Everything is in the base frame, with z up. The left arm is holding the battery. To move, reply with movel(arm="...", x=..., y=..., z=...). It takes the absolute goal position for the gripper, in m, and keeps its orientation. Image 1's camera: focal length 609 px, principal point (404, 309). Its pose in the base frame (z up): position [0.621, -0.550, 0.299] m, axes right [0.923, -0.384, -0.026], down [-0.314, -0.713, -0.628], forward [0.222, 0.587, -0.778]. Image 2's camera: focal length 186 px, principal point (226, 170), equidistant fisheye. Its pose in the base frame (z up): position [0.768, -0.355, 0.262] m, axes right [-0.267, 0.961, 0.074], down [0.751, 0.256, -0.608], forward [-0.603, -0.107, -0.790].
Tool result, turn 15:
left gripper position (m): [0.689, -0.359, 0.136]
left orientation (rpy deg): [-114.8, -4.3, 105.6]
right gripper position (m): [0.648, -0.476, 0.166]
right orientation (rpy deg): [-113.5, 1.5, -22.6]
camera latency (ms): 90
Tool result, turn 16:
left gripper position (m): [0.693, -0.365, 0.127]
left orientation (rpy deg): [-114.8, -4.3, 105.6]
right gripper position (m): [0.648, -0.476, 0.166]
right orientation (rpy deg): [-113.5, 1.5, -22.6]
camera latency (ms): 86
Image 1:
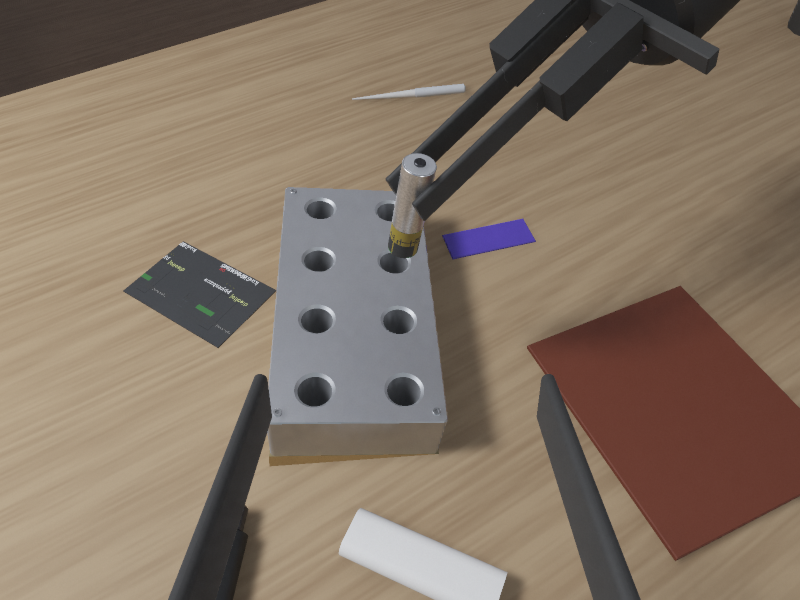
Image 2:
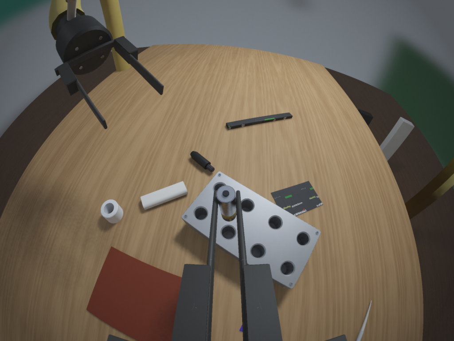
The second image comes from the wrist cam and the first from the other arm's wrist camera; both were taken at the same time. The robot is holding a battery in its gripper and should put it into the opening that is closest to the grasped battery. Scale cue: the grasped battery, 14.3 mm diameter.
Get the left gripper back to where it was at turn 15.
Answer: movel(arm="left", x=0.689, y=-0.359, z=0.136)
